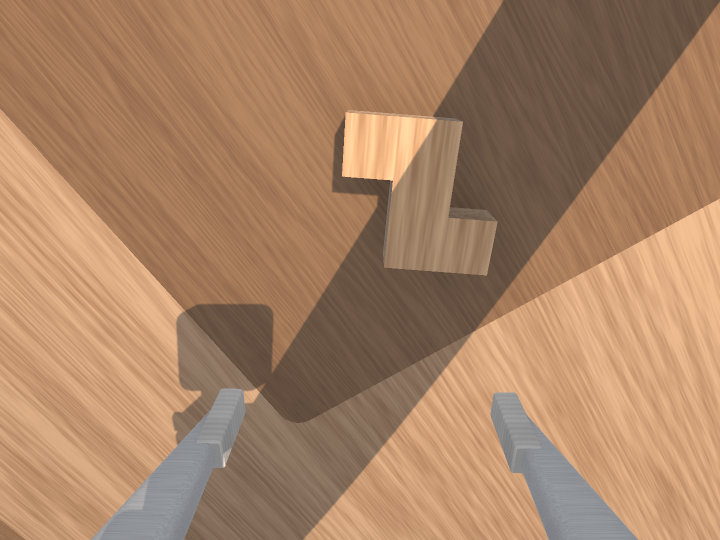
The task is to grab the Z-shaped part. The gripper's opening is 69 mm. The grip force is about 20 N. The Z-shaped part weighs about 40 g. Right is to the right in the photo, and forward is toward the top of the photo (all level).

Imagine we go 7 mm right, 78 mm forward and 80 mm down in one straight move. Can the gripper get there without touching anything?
Yes.
